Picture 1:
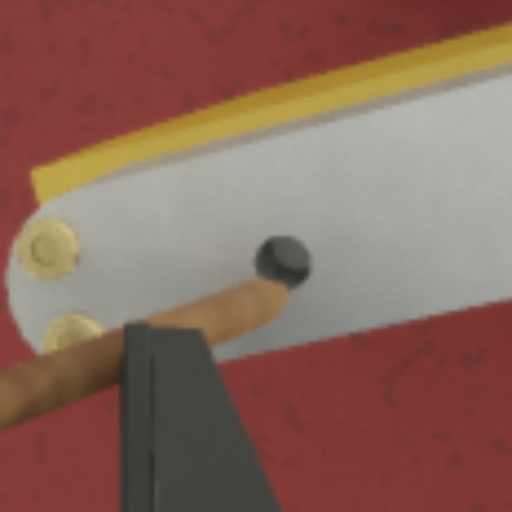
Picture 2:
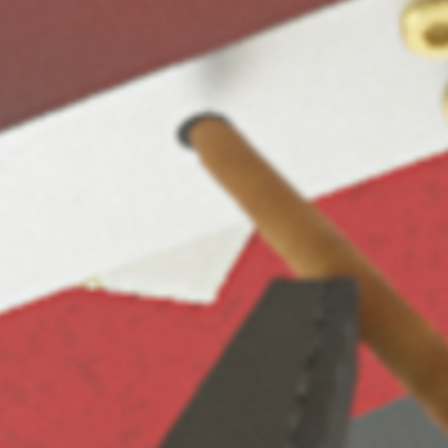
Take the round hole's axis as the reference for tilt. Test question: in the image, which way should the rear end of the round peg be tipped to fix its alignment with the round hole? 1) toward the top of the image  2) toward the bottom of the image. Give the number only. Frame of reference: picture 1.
1
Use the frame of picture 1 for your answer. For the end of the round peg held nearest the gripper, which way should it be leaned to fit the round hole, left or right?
right
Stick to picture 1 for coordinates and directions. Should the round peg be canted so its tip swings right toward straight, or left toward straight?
Left
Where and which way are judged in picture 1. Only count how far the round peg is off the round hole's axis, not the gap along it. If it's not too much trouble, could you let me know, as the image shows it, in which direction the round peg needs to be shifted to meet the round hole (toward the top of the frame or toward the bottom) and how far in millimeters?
Toward the top of the frame, 3 mm
